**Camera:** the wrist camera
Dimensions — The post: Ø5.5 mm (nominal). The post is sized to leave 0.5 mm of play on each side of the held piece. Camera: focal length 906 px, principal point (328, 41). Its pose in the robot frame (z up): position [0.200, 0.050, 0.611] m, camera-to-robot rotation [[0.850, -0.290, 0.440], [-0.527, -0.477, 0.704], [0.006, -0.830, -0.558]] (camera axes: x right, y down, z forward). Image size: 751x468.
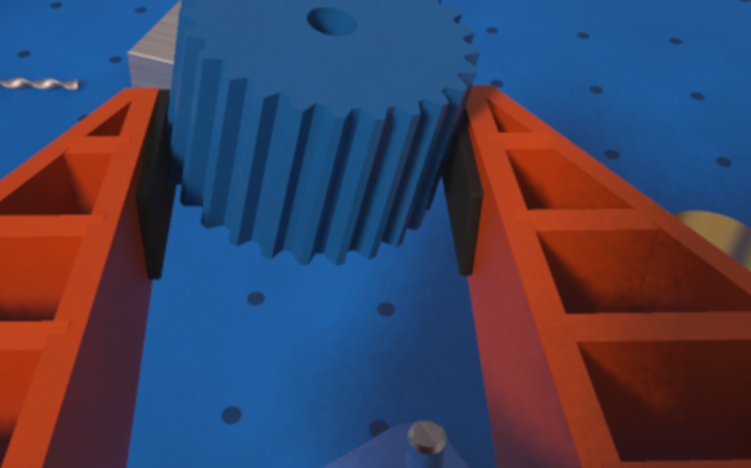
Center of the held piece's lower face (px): (301, 160)
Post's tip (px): (427, 434)
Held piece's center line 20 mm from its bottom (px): (327, 41)
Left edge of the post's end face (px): (413, 433)
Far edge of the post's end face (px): (427, 421)
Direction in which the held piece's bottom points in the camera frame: [-0.18, 0.81, 0.55]
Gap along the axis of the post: 3.62 cm
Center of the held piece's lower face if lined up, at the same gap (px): (447, 258)
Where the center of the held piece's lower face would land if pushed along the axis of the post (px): (303, 332)
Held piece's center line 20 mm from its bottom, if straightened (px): (299, 39)

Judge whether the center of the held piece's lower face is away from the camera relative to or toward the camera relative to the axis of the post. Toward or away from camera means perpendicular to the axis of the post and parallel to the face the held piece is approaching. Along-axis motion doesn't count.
Away

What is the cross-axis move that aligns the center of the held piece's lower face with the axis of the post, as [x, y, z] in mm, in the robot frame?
[6.1, -24.6, 0.0]

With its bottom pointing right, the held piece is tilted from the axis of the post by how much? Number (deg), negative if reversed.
-10

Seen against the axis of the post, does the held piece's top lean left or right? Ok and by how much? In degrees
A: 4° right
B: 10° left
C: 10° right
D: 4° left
C

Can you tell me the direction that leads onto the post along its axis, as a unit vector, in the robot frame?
[0.00, 0.00, -1.00]

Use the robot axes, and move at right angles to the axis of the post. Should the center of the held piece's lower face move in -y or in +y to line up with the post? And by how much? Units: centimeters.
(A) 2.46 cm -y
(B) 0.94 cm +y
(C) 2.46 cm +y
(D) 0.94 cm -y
A

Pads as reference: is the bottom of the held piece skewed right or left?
Left
